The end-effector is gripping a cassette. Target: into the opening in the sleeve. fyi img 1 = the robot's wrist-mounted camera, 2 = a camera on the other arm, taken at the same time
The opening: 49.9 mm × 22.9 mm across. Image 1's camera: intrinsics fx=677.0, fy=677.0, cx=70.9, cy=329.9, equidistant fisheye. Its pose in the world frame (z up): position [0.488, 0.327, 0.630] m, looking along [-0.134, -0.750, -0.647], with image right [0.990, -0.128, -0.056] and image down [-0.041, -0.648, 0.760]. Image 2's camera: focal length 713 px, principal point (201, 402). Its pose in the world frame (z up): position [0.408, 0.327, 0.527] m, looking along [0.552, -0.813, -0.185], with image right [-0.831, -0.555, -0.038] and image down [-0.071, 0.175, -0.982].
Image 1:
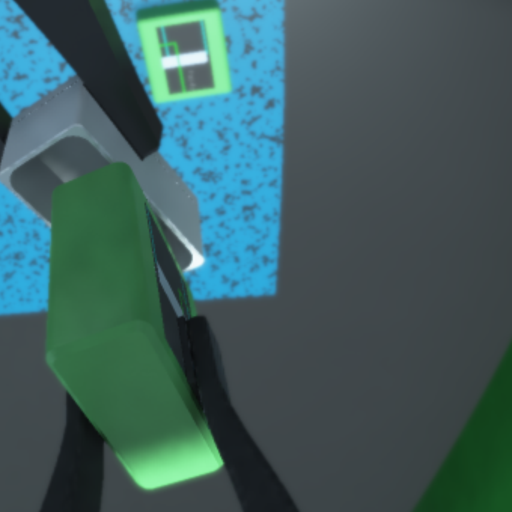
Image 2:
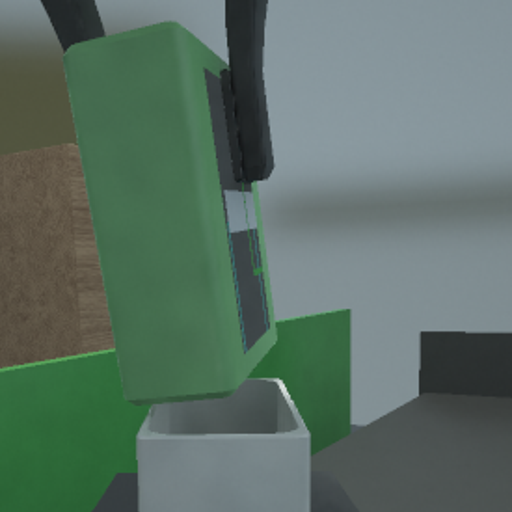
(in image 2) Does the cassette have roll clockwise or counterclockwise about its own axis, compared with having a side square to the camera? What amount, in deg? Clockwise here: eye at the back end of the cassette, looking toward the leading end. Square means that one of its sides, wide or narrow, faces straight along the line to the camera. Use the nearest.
15° clockwise
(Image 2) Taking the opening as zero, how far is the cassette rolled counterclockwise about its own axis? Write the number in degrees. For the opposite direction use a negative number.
-13
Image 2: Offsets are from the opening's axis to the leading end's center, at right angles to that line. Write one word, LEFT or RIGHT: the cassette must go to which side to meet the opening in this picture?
RIGHT
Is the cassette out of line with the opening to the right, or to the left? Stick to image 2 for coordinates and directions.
left
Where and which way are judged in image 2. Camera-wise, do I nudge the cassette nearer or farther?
nearer
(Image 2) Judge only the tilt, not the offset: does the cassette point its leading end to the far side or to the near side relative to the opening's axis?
far side
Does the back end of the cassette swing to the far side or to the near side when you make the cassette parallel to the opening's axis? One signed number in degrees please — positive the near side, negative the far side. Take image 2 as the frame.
-3
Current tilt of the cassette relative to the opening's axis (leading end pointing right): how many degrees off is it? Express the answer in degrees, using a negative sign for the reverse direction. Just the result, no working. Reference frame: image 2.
8
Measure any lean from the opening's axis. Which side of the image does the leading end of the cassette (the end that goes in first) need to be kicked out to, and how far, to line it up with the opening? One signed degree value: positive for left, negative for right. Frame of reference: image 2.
8°
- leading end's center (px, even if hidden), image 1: (127, 245)
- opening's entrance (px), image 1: (105, 221)
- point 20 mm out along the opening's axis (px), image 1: (102, 280)
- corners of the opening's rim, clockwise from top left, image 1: (1, 178), (77, 128), (200, 262), (128, 296)
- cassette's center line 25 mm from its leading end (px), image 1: (134, 315)
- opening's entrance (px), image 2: (222, 401)
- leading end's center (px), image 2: (211, 371)
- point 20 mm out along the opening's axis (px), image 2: (221, 289)
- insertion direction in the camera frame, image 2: [0.02, 0.98, 0.19]
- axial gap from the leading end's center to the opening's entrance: 4.6 mm
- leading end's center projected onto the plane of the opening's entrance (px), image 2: (212, 395)
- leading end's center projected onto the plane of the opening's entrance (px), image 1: (127, 233)
